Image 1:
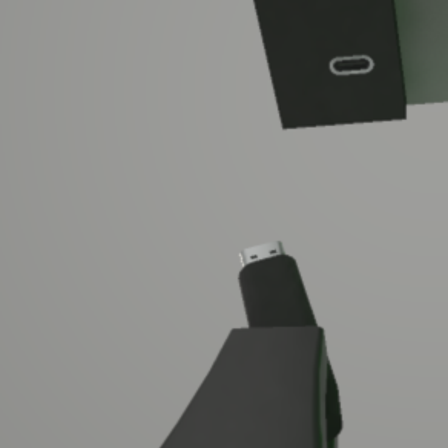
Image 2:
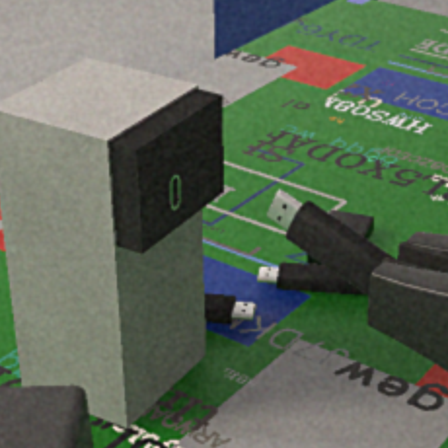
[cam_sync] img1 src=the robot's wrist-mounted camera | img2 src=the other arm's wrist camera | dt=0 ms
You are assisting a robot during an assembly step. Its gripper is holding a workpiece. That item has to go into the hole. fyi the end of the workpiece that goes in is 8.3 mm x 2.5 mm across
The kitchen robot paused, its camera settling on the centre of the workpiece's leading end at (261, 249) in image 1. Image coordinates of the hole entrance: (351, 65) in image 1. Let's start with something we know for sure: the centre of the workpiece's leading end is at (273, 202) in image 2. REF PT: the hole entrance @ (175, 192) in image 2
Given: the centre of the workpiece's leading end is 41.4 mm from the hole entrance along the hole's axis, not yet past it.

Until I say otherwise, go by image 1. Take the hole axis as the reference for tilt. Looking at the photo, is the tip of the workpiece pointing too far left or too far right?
It's pointing too far left.

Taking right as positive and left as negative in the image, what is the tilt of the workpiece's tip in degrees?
-20°

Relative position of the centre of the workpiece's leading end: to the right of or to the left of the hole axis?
Left

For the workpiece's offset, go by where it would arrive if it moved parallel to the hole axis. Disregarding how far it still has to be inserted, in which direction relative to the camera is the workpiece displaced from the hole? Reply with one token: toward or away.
away

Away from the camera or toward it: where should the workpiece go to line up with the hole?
Toward it

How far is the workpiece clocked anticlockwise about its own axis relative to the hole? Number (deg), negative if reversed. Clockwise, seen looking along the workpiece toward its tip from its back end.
-4

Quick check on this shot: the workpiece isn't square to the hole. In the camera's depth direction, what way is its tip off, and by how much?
Away from the camera, 8°

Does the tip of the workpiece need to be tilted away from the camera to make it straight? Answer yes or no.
no
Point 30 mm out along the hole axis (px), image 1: (337, 133)
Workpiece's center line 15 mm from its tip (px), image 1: (275, 299)
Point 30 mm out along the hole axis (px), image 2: (270, 219)
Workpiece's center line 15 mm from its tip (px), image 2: (323, 237)
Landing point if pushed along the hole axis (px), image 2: (132, 163)
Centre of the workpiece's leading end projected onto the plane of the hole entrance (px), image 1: (295, 136)
